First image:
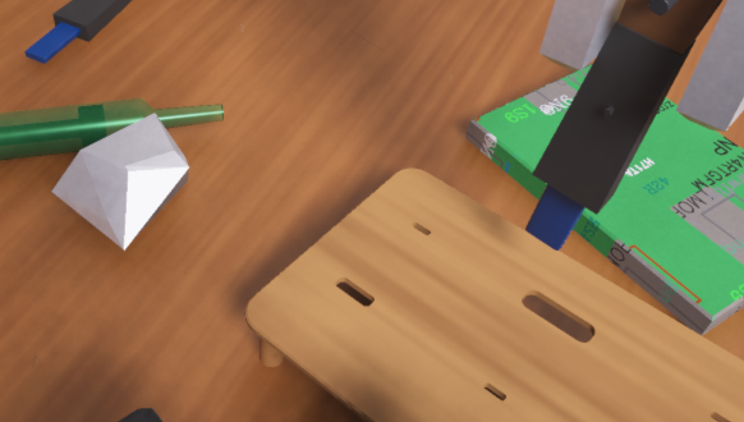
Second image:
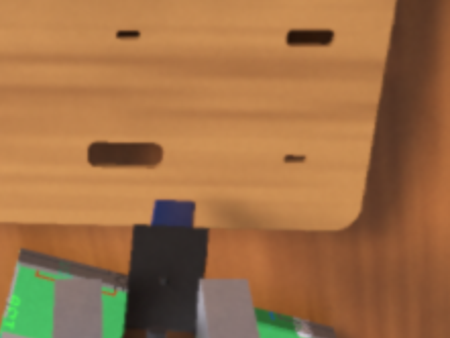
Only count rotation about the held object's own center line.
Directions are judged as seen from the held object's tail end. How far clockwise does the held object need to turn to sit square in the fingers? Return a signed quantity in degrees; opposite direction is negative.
-1
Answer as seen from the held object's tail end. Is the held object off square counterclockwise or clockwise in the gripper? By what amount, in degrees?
1 degree clockwise
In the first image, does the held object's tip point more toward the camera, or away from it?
away
